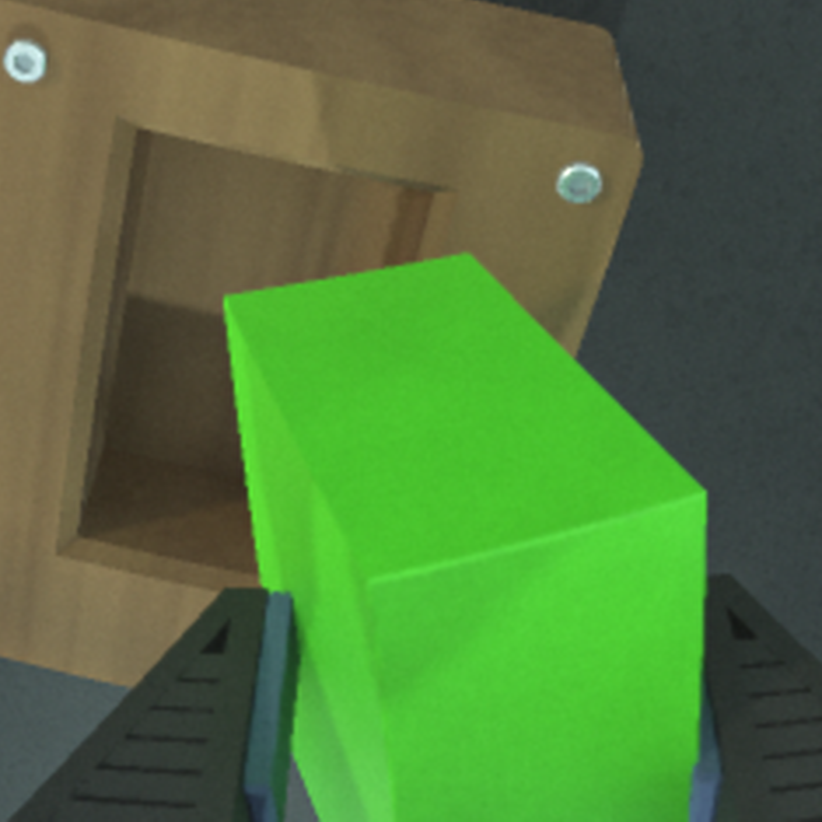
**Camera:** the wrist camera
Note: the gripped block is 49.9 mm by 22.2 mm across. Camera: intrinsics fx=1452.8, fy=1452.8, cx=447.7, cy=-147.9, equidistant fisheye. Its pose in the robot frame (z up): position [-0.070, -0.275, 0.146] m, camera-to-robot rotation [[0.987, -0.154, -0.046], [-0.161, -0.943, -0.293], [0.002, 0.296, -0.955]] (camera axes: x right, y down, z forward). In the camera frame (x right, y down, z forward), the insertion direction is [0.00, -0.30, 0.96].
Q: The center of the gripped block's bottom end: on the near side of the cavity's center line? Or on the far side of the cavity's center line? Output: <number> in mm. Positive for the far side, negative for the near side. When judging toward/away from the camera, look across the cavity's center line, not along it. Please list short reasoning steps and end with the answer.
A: Leading end at (370, 511), cavity at (234, 396)
Gap along the axis ≈ 18.3 mm
Pushed straight in, it lands at (377, 392)
Its miss has a component of 23.7 px to the near side
Scale that way ≈ 7.31 px/mm
Offset = 23.7 / 7.31 = 3.2 mm
Answer: -3.2
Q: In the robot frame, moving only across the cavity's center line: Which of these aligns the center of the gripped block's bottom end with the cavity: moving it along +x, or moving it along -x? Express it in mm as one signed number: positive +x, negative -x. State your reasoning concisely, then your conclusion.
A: Move right ≈ -14.6 mm, along [0.95, -0.31, 0.00]
Move to the far side ≈ 3.2 mm, along [-0.31, -0.95, 0.00]
x: -14.6 × 0.95 + 3.2 × -0.31 = -14.9 mm
Answer: -14.9
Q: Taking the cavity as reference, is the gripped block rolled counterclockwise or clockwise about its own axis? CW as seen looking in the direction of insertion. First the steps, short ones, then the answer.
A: Across its leading end, its midline runs from (253, 534) to (482, 486)
Matched to the cavity, that would run from (254, 508) to (479, 511)
So it's rolled about 15° counterclockwise
Answer: Counterclockwise
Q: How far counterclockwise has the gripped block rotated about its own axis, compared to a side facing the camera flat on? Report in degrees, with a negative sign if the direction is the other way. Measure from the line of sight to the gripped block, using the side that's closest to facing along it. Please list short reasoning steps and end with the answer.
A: Across its leading end, its midline runs from (253, 534) to (482, 486)
Square to the camera, that would run from (265, 565) to (473, 455)
So it's rolled about 19° clockwise
Answer: -19
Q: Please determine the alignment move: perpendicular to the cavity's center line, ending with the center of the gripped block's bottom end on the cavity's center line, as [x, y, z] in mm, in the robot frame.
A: [-14.9, 1.4, 0.0]
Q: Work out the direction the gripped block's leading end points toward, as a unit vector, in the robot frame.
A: [-0.35, -0.12, -0.93]
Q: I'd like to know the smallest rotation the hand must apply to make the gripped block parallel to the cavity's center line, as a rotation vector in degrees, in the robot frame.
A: [7, -21, 0]
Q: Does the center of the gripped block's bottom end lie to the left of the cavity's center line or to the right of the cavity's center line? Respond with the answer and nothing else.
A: Right
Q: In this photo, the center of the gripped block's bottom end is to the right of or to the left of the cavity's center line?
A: Right
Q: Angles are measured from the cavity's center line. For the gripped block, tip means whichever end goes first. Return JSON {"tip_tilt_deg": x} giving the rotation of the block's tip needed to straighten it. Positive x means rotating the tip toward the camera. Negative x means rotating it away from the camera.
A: {"tip_tilt_deg": 13}
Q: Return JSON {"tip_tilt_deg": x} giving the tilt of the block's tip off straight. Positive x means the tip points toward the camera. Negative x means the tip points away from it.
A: {"tip_tilt_deg": -13}
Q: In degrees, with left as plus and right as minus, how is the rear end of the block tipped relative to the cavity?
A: -17°
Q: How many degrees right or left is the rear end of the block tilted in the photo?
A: 17° right.
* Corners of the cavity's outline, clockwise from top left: (133, 136), (434, 203), (322, 600), (73, 547)
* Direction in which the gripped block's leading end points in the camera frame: [-0.33, -0.11, 0.94]
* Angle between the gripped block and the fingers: 22°
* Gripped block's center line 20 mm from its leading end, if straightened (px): (360, 669)
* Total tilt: 22°
